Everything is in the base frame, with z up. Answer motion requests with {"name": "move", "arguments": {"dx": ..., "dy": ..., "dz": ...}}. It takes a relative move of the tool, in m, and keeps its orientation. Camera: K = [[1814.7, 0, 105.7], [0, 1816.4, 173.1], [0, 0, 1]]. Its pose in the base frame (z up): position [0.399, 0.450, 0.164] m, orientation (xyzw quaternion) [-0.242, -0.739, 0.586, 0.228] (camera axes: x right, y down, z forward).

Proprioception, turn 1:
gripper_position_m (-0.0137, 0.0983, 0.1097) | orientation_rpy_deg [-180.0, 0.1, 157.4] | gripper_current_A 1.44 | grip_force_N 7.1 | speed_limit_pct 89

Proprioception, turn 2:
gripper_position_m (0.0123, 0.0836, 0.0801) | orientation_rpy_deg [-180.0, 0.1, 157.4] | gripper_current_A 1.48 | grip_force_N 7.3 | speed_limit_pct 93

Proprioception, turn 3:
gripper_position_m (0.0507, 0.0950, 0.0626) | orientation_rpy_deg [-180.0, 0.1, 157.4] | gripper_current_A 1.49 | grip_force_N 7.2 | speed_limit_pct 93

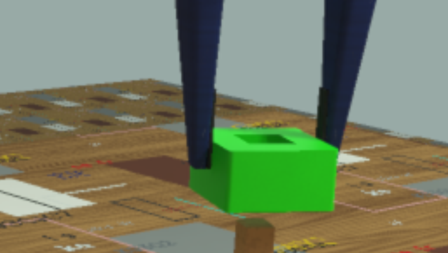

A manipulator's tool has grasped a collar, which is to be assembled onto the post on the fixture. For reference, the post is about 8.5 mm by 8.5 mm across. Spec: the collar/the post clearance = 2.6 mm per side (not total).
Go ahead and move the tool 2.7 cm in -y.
{"name": "move", "arguments": {"dx": 0.0000, "dy": -0.0270, "dz": 0.0000}}
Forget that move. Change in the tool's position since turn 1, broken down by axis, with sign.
(0.0644, -0.0033, -0.0471)
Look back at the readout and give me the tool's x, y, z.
(0.0507, 0.0950, 0.0626)
